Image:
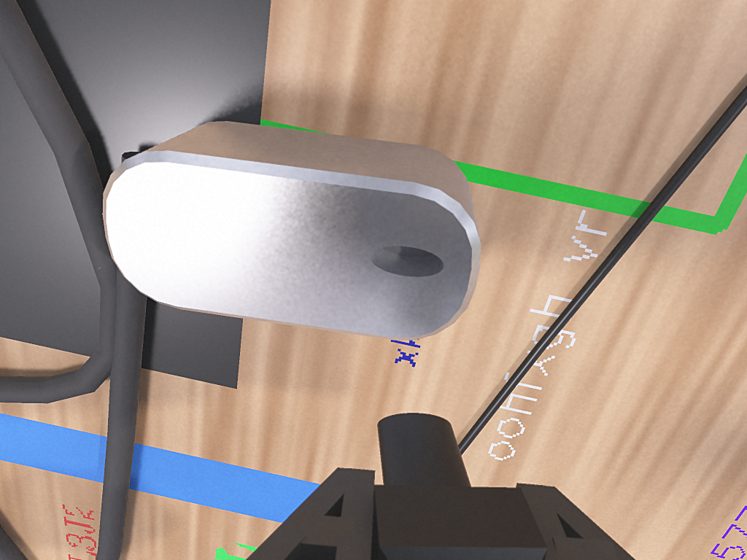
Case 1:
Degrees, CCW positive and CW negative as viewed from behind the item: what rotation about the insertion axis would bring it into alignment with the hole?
-1.8°
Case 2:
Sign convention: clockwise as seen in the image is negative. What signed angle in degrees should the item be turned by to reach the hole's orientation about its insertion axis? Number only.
-1.8
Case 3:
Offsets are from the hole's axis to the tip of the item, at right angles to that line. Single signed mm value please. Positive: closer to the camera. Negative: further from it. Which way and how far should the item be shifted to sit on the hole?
18.4
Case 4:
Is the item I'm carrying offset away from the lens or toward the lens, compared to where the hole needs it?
It's offset away from the lens.
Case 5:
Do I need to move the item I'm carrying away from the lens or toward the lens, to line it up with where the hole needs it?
I need to move it toward the lens.
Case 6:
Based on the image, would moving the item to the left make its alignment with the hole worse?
No
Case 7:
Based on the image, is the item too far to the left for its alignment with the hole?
No
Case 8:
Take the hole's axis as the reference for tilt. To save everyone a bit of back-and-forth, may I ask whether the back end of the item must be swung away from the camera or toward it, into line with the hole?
Away
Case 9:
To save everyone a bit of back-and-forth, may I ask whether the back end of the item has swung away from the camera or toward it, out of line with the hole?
Toward
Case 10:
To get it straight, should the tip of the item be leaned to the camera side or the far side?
Lean it 6.9° to the camera side.
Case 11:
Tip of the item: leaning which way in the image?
Left
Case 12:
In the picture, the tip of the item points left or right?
left
